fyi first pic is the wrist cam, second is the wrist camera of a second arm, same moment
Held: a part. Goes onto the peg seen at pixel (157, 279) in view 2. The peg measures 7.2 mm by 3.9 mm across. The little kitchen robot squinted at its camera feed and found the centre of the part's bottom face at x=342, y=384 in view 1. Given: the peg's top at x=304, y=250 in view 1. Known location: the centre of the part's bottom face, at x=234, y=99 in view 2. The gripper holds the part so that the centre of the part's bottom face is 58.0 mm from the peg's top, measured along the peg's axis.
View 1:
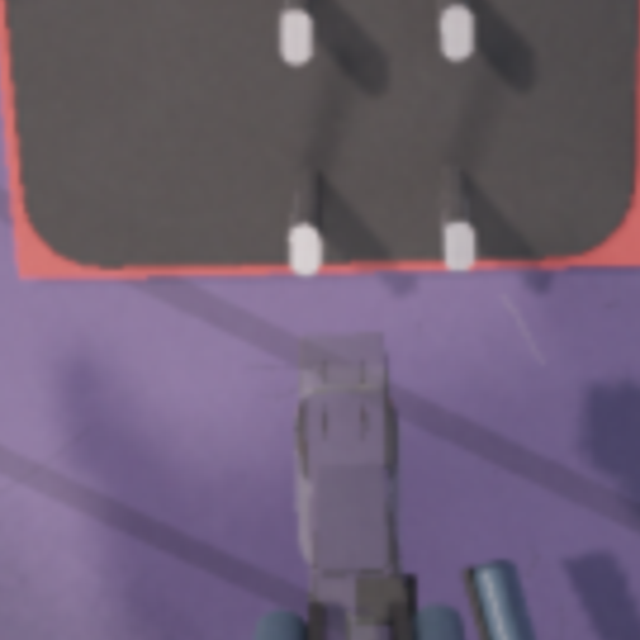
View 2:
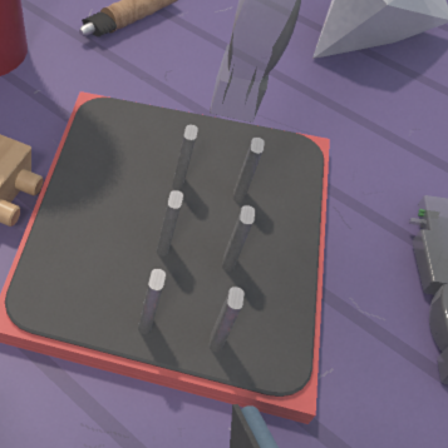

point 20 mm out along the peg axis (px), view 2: x=169, y=234
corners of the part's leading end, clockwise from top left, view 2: x=216, y=77, x=258, y=86, x=253, y=124, x=208, y=114
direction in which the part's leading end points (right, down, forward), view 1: [0.01, -0.34, 0.94]
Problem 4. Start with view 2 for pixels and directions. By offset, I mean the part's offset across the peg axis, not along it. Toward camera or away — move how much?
8.1 mm toward the camera.
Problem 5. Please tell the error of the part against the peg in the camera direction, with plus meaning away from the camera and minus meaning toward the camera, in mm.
+8.1 mm
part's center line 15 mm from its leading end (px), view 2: x=256, y=39
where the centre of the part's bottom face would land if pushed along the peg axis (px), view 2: x=184, y=262
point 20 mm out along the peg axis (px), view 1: x=299, y=308
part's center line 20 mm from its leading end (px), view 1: x=348, y=474
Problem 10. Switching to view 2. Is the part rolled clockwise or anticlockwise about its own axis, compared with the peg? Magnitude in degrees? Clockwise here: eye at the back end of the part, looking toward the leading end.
0.0°
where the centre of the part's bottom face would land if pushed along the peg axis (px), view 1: x=348, y=196
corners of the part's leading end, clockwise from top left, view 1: x=298, y=333, x=383, y=330, x=385, y=433, x=302, y=436
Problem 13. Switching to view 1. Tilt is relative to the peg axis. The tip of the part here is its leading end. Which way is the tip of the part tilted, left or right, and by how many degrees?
Left, 2.3 degrees
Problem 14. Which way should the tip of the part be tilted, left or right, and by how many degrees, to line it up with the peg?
Right, 2.3 degrees
